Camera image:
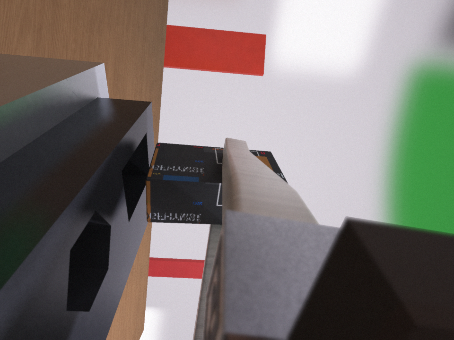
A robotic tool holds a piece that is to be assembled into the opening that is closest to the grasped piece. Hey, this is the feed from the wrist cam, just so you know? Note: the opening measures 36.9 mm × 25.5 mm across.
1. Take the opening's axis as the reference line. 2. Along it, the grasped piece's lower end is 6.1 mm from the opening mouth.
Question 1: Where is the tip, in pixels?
(151, 179)

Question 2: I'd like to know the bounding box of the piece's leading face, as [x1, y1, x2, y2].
[145, 143, 156, 220]

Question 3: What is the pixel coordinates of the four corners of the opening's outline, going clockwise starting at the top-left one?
(146, 132), (149, 176), (128, 222), (121, 171)

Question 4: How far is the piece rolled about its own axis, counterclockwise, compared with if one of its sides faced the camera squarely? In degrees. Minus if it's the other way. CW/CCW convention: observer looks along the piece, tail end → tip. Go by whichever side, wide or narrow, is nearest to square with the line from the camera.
33

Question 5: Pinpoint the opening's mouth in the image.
(138, 174)

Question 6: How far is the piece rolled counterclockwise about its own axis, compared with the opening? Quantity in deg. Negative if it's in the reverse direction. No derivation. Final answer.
-1

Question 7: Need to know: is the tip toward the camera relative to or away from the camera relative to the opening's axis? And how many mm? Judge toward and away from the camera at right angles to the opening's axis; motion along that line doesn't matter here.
away, 0.8 mm

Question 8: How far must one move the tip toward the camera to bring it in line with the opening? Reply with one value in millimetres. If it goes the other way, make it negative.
0.8

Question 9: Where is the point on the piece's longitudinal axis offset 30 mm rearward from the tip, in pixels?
(216, 183)

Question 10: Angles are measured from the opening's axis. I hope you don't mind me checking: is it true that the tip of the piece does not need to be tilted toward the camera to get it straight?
Yes

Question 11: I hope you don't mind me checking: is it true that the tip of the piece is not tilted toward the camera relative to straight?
No

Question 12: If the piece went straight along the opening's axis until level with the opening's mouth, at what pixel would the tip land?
(138, 178)
